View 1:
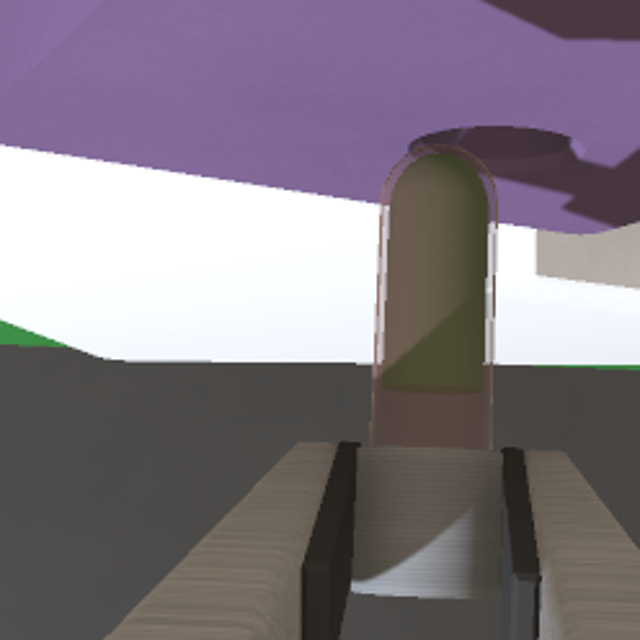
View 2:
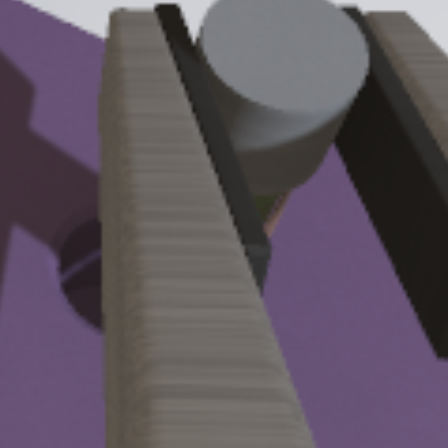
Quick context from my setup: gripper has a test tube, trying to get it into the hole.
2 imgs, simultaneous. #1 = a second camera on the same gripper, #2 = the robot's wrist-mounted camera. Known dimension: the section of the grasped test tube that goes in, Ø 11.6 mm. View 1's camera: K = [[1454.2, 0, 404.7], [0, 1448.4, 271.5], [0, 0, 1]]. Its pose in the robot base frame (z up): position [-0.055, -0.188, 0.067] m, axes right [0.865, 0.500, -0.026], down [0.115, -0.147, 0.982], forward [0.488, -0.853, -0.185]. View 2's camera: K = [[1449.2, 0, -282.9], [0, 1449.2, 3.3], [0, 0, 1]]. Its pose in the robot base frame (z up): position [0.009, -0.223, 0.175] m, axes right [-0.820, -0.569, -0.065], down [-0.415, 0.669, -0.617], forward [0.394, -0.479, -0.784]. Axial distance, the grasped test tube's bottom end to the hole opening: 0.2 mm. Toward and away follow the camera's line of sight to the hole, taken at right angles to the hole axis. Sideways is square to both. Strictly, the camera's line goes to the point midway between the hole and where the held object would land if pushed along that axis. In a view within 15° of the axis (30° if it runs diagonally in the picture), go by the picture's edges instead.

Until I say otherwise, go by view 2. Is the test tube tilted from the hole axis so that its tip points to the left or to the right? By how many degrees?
Left, 1 deg

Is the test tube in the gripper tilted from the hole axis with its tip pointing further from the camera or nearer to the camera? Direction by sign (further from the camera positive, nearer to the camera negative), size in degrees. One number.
-1

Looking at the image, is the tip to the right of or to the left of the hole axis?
Right

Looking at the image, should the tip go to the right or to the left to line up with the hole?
Left
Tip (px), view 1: (441, 147)
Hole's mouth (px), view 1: (496, 151)
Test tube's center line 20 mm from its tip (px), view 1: (434, 346)
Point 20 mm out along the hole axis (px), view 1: (493, 348)
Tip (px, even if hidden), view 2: (182, 283)
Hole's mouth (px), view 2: (129, 269)
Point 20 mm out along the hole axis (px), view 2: (160, 174)
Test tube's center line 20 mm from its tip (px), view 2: (223, 188)
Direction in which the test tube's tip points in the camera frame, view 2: [0.05, 0.62, 0.78]
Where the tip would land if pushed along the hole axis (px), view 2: (182, 284)
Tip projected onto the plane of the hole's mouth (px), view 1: (441, 145)
